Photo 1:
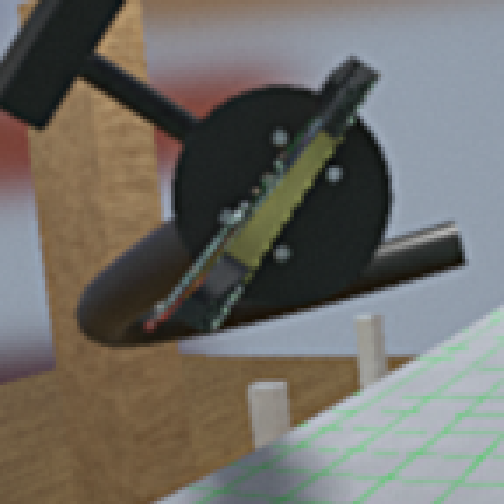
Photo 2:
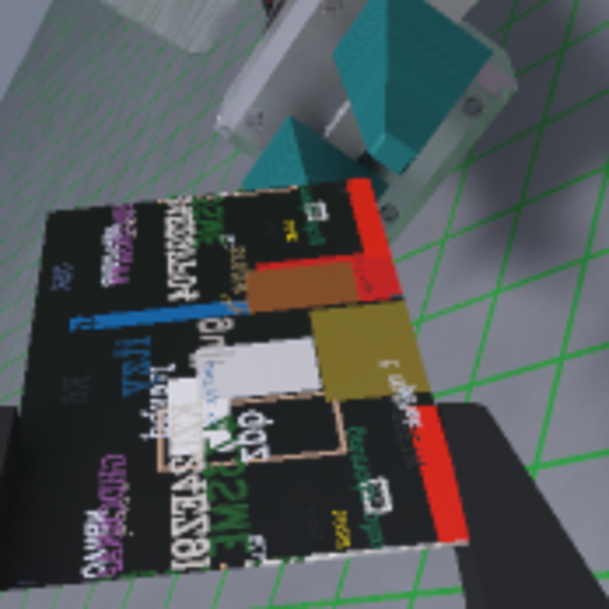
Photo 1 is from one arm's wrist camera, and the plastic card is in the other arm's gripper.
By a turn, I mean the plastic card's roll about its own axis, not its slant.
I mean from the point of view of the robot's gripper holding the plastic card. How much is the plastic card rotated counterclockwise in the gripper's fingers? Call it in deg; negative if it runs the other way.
5
